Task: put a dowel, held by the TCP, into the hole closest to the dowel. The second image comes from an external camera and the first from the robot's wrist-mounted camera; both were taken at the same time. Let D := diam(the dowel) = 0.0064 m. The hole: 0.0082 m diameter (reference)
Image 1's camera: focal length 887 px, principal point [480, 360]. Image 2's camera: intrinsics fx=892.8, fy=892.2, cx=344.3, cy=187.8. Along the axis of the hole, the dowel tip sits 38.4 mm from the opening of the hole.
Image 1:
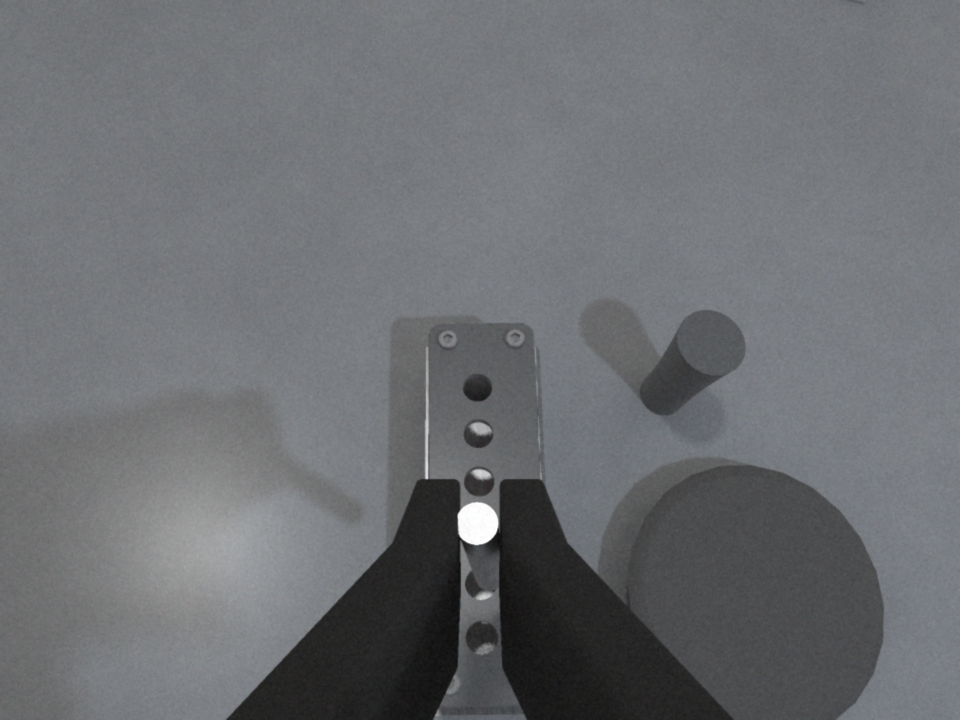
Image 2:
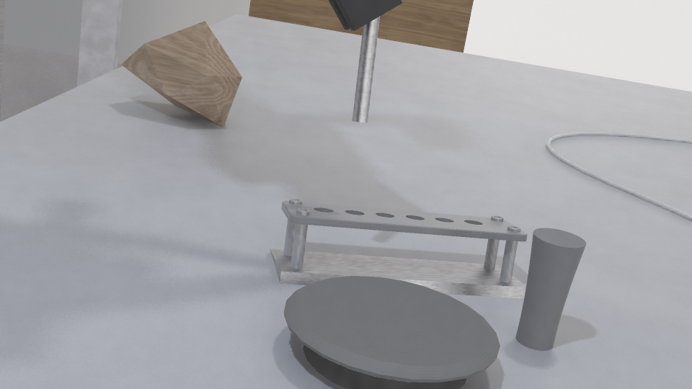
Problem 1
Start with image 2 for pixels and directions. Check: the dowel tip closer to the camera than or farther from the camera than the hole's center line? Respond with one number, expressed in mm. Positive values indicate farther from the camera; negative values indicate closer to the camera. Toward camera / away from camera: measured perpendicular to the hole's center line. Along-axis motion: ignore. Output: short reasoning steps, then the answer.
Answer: Tip at [359, 121], hole at [354, 212]
Gap along the axis ≈ 38.4 mm
Pushed straight in, it lands at [347, 212]
Its miss has a component of 1.2 px closer to the camera
Scale that way ≈ 0.48 px/mm
Offset = 1.2 / 0.48 = 2.5 mm
So: -2.5
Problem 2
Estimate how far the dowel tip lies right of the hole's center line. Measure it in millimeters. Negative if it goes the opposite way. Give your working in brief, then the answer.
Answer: Tip at [359, 121], hole at [354, 212]
Gap along the axis ≈ 38.4 mm
Pushed straight in, it lands at [347, 212]
Its miss has a component of 6.9 px left
Scale that way ≈ 2.4 px/mm
Offset = 6.9 / 2.4 = 2.9 mm
So: -2.9
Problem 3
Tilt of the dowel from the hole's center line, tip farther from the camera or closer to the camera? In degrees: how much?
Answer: 2° closer
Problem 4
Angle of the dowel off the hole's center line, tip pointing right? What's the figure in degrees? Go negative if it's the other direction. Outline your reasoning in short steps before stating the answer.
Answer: Tip at [359, 121]
30 mm back along its center line: [368, 47]
If it were straight, that would be at [369, 48]
The difference has a component of 1.1 px left
At about 2.48 px/mm, that's 1.1 / 2.48 = 0.4 mm
Its back end leans asin(0.4 / 30) = 1° that way, so its tip points right
So: 1
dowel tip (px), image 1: [489, 575]
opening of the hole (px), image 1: [480, 583]
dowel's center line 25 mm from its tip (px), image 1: [485, 557]
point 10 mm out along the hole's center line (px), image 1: [481, 577]
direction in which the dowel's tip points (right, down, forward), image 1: [0.04, 0.36, 0.93]
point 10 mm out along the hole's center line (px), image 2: [357, 189]
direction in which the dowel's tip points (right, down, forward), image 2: [-0.11, 0.98, 0.13]
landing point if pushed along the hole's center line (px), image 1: [488, 596]
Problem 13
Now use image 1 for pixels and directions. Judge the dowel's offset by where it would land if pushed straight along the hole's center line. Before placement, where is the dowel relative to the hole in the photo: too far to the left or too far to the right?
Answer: It's too far to the right.
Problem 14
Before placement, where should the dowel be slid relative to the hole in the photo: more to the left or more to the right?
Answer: It should be slid more to the left.
